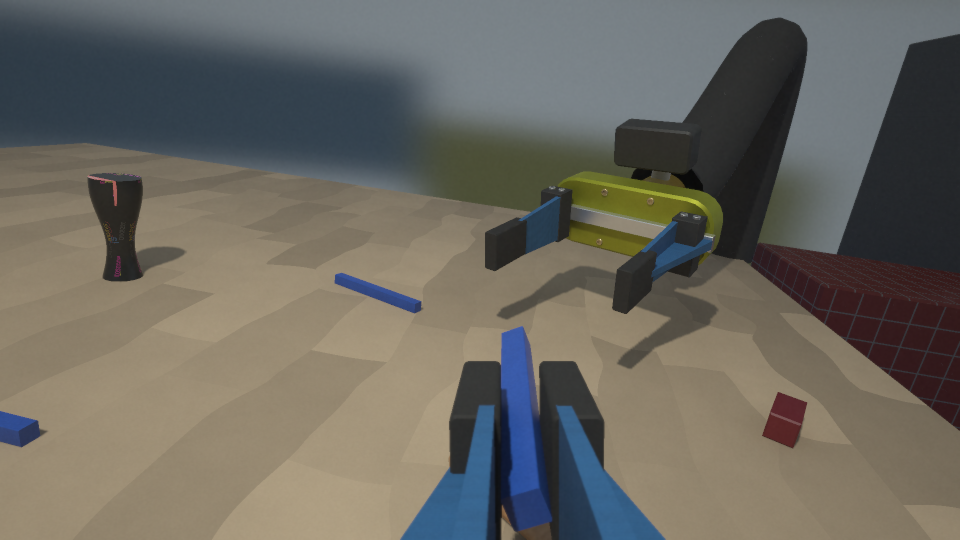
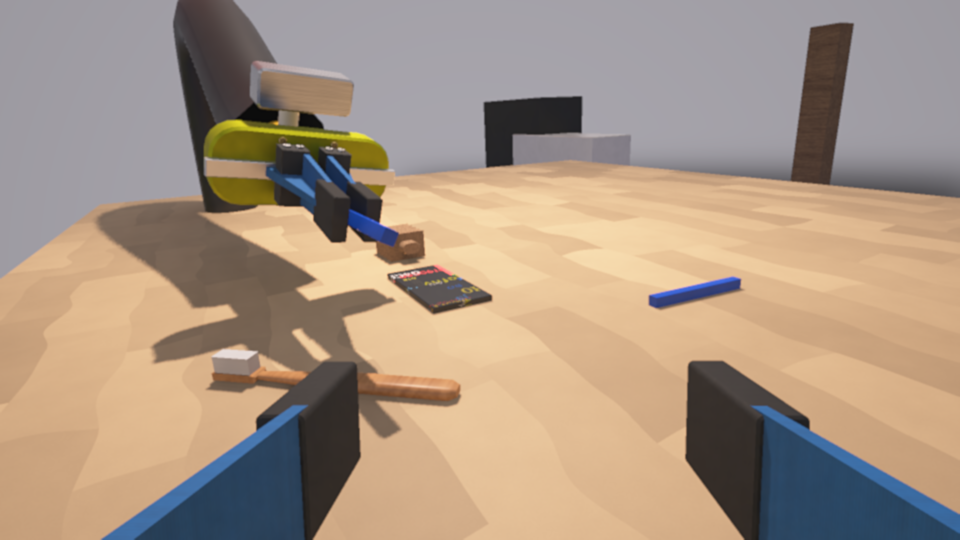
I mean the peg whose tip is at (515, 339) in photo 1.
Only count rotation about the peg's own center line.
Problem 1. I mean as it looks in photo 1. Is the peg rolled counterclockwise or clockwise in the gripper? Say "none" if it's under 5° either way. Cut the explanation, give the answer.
counterclockwise
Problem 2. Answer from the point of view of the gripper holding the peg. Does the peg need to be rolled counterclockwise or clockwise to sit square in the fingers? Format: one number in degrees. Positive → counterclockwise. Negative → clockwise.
-20
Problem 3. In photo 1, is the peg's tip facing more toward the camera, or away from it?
away
